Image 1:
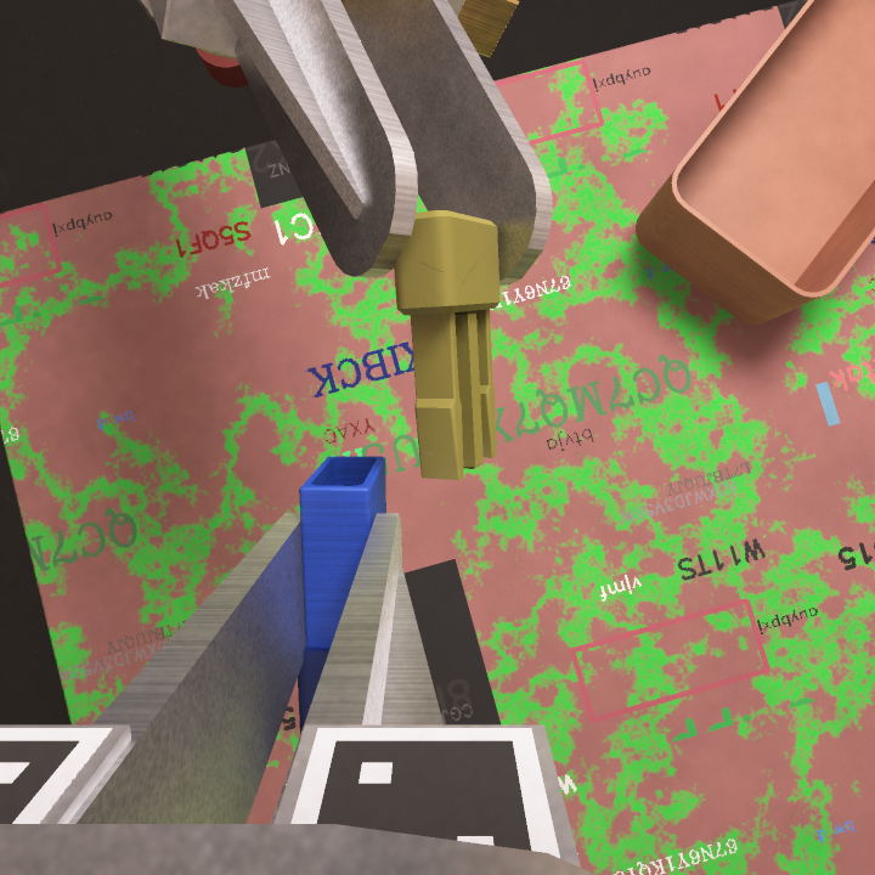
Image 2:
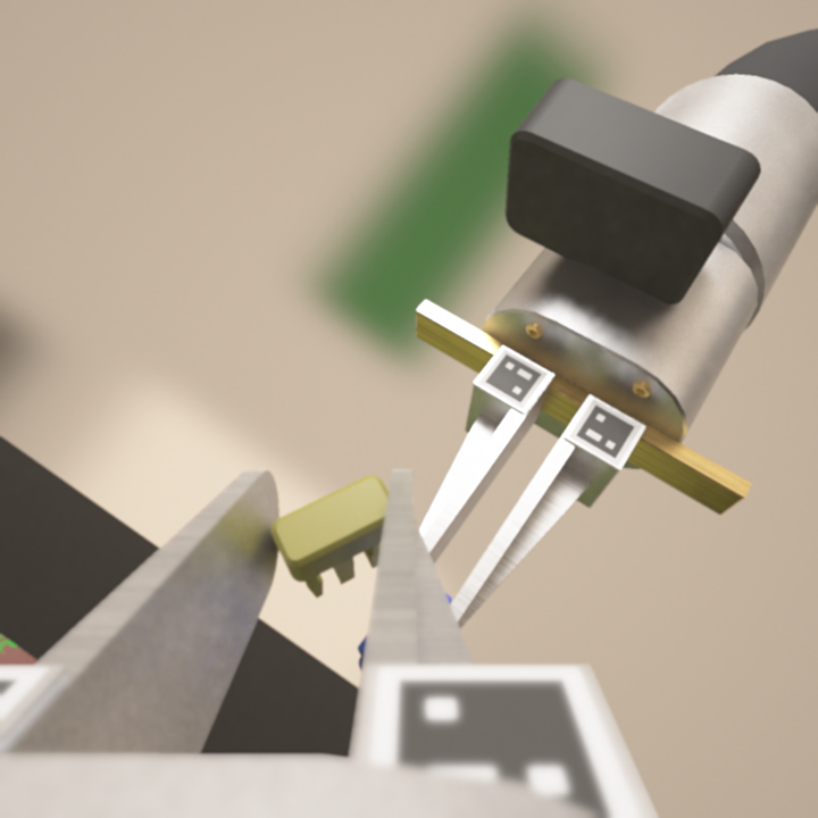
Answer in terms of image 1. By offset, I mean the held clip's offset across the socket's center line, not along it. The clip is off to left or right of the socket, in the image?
Right
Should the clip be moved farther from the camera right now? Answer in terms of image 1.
Yes
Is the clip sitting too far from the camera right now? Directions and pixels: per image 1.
No
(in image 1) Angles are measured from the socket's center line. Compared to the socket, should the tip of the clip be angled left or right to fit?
Left.
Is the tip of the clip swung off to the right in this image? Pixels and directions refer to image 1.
Yes.
